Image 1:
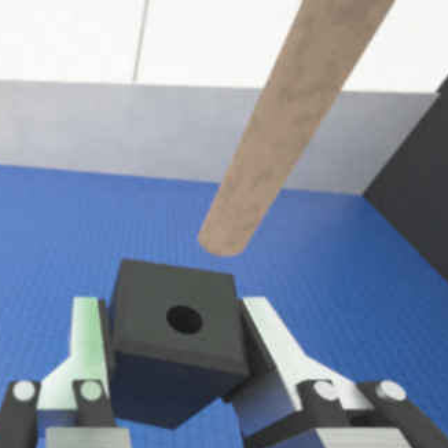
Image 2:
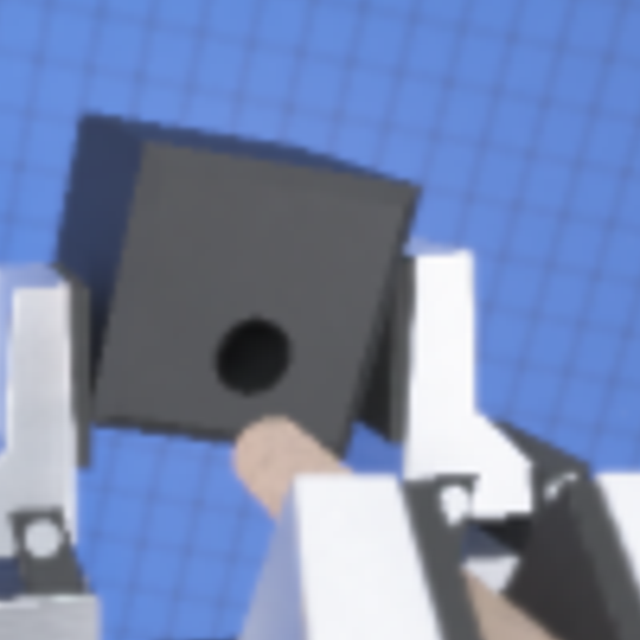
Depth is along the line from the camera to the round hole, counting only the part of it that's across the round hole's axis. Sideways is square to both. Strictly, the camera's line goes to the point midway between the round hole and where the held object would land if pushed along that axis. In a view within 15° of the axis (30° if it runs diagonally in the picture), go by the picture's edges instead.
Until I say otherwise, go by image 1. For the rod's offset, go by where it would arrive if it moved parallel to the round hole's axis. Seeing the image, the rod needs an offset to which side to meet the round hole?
The right

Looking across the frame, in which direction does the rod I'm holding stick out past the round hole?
To the left.

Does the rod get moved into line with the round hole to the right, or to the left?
right

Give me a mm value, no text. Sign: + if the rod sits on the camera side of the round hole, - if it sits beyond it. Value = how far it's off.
5.9

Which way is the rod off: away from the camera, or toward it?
toward

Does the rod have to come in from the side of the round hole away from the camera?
No

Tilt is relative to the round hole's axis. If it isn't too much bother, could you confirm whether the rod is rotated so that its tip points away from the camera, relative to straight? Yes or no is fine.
No

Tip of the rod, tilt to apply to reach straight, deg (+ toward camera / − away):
-2.0°

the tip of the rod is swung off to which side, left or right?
right

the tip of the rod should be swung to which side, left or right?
left
